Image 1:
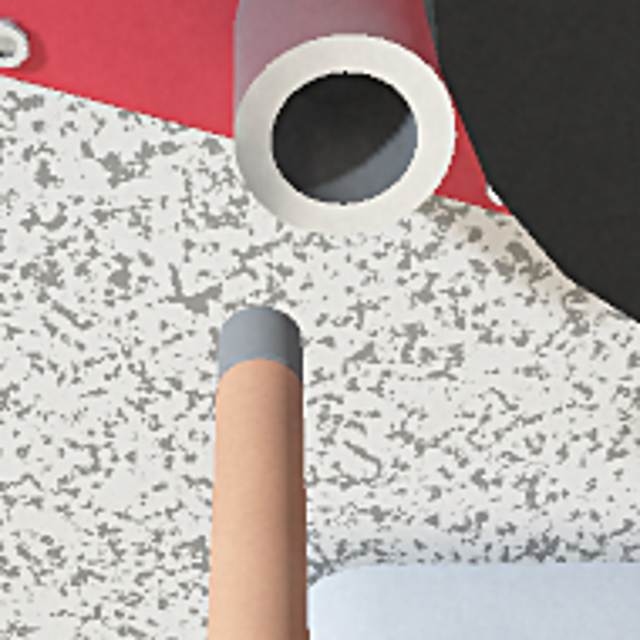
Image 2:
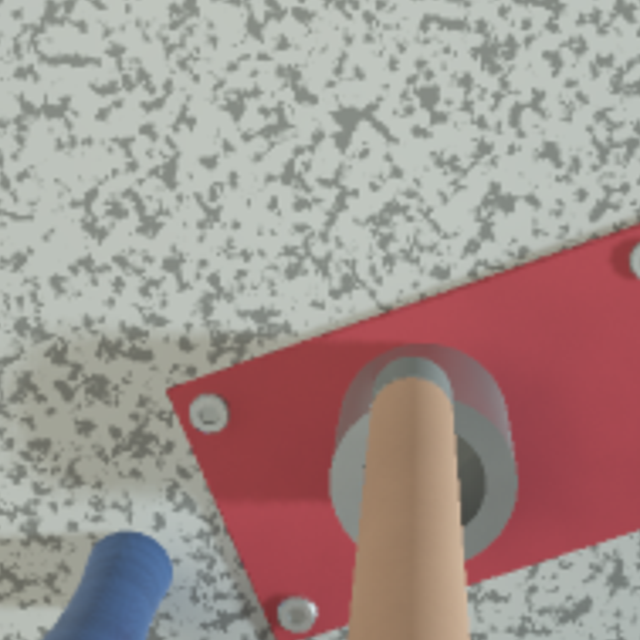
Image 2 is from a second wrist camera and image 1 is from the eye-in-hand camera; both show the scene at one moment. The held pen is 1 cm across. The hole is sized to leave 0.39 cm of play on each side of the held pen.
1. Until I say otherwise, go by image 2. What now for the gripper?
Shift the held pen 19.1 mm away from the camera. Then guide it straight in.
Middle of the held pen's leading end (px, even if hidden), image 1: [260, 334]
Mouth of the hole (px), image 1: [344, 140]
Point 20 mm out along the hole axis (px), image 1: [353, 233]
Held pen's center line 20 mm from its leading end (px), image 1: [259, 446]
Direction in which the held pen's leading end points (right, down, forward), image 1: [0.00, -0.73, 0.69]
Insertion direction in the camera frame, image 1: [-0.02, -0.72, 0.70]
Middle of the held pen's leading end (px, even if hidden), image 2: [412, 392]
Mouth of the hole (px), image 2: [423, 484]
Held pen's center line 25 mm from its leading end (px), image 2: [411, 454]
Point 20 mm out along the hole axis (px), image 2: [423, 539]
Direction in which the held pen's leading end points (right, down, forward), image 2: [-0.01, -0.33, 0.94]
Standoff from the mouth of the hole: 16.9 mm
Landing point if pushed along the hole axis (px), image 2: [412, 355]
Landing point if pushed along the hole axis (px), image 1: [258, 254]

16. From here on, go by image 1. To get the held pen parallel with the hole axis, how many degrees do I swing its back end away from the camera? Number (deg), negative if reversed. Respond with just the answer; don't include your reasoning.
-1
